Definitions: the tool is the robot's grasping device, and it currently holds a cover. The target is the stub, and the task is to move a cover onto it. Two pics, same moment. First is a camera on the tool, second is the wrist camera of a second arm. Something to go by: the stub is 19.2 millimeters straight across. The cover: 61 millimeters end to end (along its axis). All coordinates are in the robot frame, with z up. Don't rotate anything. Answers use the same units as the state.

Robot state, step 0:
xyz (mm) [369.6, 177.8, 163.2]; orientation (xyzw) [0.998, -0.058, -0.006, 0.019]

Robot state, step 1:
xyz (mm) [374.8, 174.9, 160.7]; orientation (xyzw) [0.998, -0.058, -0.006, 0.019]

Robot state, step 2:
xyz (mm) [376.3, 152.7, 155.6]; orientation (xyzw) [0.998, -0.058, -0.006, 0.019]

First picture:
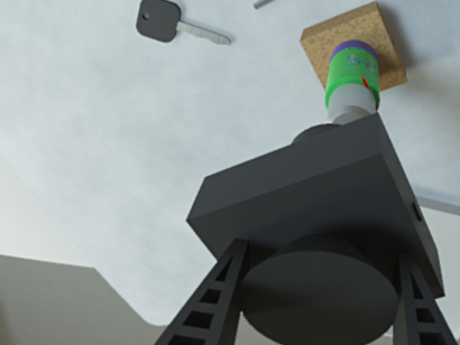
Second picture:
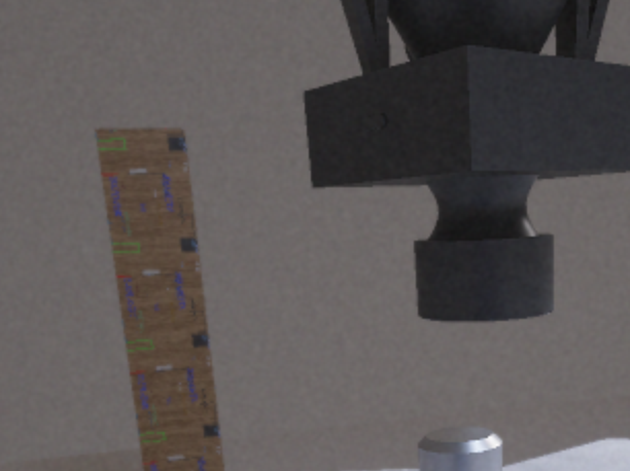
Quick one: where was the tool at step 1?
[374.8, 174.9, 160.7]

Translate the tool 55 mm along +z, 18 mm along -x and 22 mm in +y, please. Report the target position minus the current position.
[-18.0, 22.0, 55.0]

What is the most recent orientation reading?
[0.998, -0.058, -0.006, 0.019]

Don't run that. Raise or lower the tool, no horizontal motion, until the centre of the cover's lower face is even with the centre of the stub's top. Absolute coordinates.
[376.3, 152.7, 128.5]
